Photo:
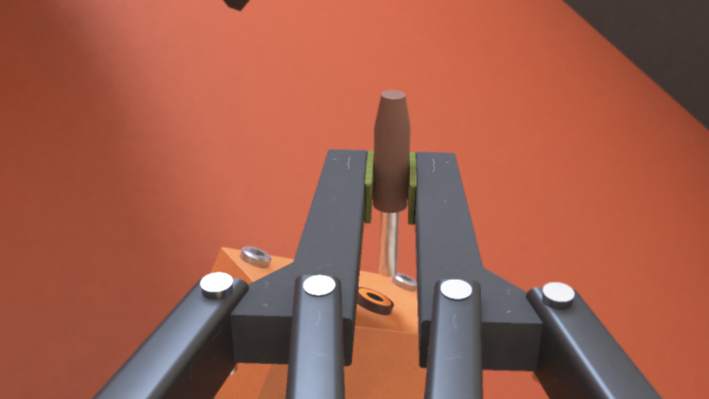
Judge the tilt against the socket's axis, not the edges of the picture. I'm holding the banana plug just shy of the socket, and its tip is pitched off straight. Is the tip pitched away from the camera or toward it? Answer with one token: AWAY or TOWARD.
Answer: AWAY
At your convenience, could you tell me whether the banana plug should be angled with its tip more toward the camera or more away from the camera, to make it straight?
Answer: Toward
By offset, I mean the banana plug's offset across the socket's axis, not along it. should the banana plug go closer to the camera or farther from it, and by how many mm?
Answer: closer to the camera, 2.9 mm
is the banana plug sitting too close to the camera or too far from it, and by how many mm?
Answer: too far from the camera, 2.9 mm
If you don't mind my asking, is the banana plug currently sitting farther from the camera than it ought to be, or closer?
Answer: farther
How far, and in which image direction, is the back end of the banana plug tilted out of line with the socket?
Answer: 18° to the left
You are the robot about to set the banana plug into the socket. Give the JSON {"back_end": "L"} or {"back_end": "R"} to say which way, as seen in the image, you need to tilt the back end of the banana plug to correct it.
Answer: {"back_end": "R"}
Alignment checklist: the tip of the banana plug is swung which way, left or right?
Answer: right
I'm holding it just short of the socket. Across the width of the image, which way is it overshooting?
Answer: To the right.
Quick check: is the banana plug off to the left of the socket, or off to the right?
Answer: It's off to the right.
